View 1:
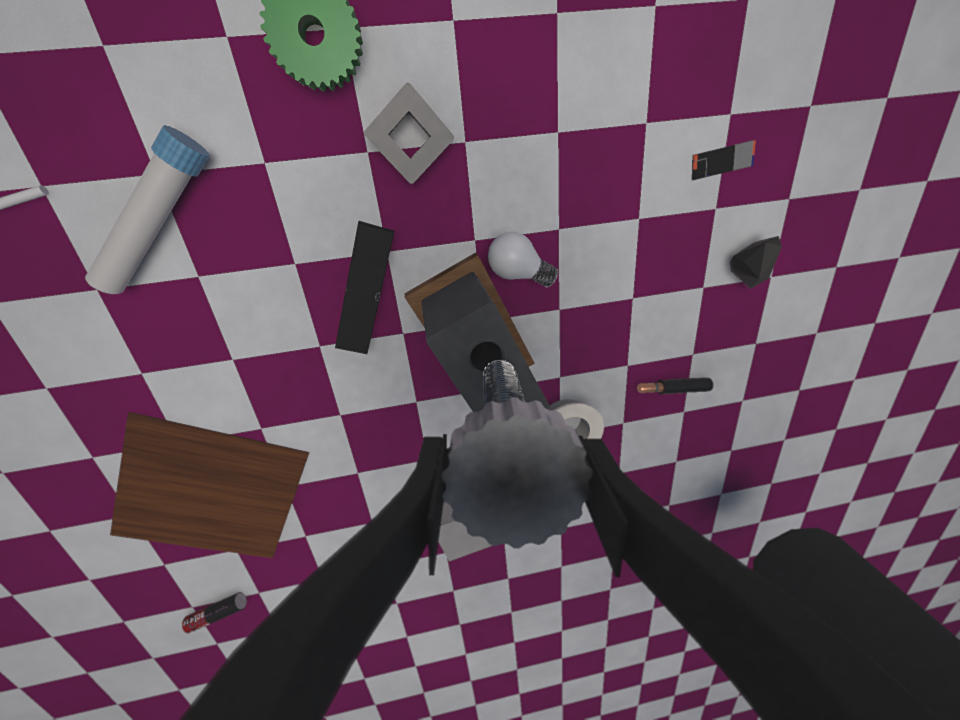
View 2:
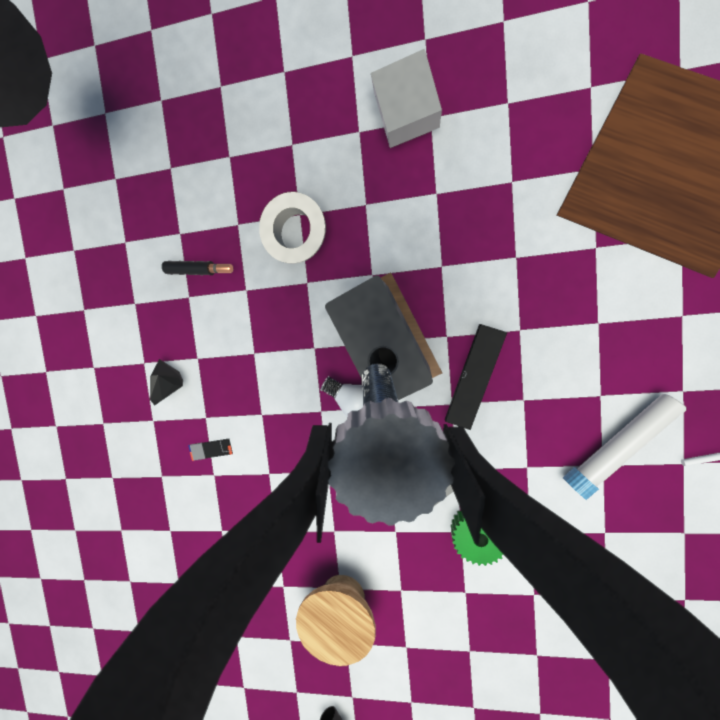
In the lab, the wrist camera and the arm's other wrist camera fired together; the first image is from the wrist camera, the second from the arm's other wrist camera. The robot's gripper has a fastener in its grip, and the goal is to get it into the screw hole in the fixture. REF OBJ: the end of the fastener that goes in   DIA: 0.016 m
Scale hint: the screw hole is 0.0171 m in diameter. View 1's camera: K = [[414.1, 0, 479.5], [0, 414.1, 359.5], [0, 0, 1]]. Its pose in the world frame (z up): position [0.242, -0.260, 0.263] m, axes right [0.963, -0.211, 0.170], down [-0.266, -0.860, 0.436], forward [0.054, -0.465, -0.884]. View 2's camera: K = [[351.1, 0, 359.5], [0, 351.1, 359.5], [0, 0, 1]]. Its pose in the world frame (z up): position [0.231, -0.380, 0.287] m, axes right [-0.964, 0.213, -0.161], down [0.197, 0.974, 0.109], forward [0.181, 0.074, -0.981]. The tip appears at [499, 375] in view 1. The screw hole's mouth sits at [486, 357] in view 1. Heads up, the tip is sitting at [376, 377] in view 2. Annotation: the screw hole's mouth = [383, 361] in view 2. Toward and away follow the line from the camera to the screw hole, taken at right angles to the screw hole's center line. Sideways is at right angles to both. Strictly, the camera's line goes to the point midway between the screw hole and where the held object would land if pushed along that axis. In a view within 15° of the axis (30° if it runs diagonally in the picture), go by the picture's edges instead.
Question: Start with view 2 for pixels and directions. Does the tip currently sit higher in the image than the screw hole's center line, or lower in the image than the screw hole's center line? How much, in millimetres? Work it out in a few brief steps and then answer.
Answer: Tip at [376, 377], screw hole at [383, 361]
Gap along the axis ≈ 29.8 mm
Pushed straight in, it lands at [382, 369]
Its miss has a component of 8.2 px toward the bottom of the picture
Scale that way ≈ 1.59 px/mm
Offset = 8.2 / 1.59 = 5.2 mm
So: 5.2 mm lower
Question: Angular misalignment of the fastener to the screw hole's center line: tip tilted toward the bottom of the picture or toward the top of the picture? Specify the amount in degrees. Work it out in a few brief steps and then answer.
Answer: Tip at [376, 377]
50 mm back along its center line: [382, 417]
If it were straight, that would be at [362, 396]
The difference has a component of 21.0 px toward the bottom of the picture
At about 2.44 px/mm, that's 21.0 / 2.44 = 8.6 mm
Its tail end leans asin(8.6 / 50) = 10° that way, so its tip points toward the top of the picture
So: 10 deg up
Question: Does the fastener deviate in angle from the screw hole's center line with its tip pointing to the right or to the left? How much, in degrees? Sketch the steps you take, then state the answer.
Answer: Tip at [376, 377]
50 mm back along its center line: [382, 417]
If it were straight, that would be at [362, 396]
The difference has a component of 20.2 px to the right
At about 2.47 px/mm, that's 20.2 / 2.47 = 8.2 mm
Its tail end leans asin(8.2 / 50) = 9° that way, so its tip points to the left
So: 9 deg left
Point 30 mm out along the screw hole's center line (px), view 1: [498, 385]
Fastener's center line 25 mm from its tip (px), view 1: [503, 395]
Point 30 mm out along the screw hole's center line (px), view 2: [377, 367]
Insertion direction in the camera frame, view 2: [0.16, -0.11, 0.98]
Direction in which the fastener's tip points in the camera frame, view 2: [0.00, -0.28, 0.96]
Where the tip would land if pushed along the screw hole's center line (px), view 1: [487, 348]
